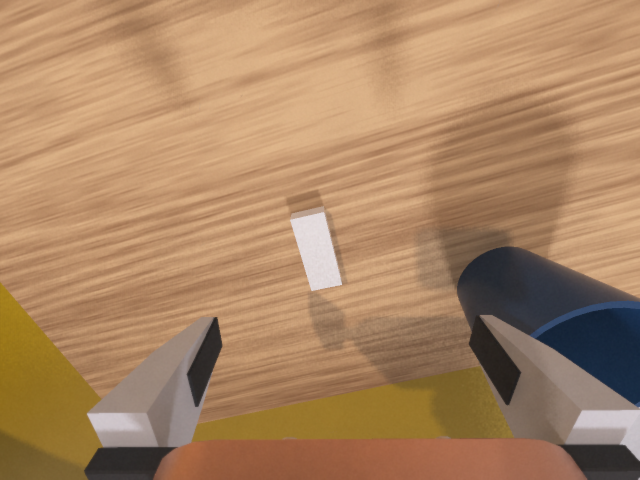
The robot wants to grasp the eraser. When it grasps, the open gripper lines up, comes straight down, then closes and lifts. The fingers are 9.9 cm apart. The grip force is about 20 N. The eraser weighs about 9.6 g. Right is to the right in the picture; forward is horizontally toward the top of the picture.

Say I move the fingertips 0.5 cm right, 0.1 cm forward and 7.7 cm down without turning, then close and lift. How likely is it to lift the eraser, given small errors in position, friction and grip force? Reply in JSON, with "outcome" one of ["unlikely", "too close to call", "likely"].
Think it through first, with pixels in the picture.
Open fingertips: [265, 244] and [423, 243]
Their height above the table: 0.8 cm
Way in: clear.
The fingers overlap it by 0.4 cm from their tips.
Width at the pads: 2.1 cm
Once gripped, the pads press on it head-on.
Weight: about 9.6 g
Center of mass: [317, 249], 0.5 cm horizontally from the middle of where it's gripped
The pads can hold that.
Answer: {"outcome": "likely"}

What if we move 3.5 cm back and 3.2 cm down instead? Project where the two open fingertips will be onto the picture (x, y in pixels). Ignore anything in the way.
[247, 341] and [430, 339]
